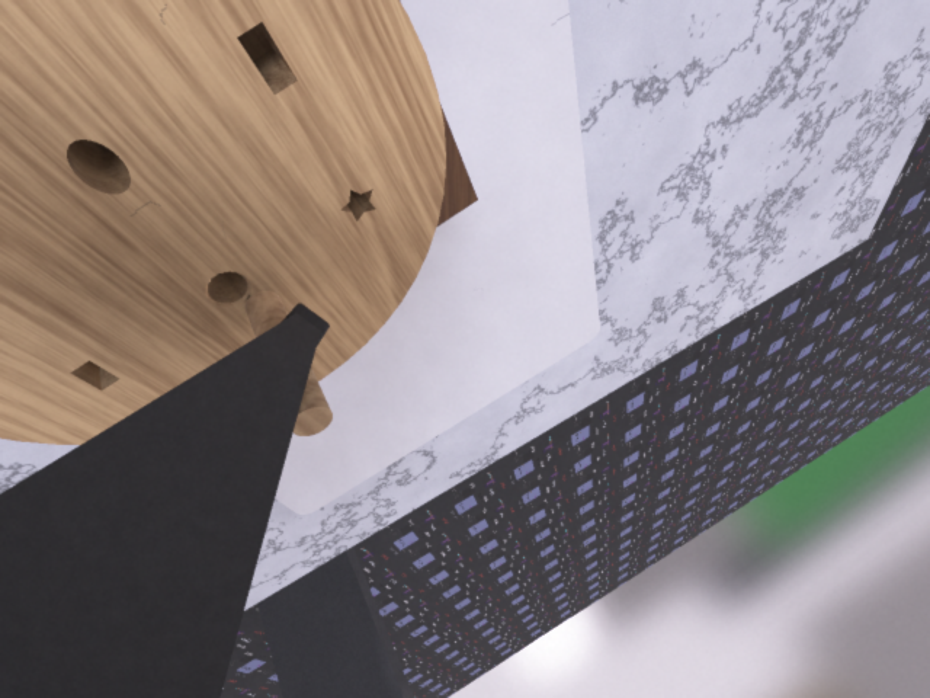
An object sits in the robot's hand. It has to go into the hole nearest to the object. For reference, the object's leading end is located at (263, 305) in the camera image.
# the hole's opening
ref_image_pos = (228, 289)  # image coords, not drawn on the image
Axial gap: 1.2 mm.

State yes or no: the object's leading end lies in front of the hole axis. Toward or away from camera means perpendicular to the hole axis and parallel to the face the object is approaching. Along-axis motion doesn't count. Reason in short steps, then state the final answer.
Tip at (263, 305), hole at (228, 289)
Gap along the axis ≈ 1.2 mm
Pushed straight in, it lands at (262, 302)
Its miss has a component of 22.3 px away from the viewer
Scale that way ≈ 3.42 px/mm
Offset = 22.3 / 3.42 = 6.5 mm
=> no
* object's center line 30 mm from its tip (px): (300, 393)
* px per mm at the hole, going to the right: 4.6
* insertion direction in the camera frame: [-0.46, -0.66, 0.59]
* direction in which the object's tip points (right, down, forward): [-0.46, -0.66, 0.59]
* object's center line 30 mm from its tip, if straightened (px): (300, 393)
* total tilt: 0°
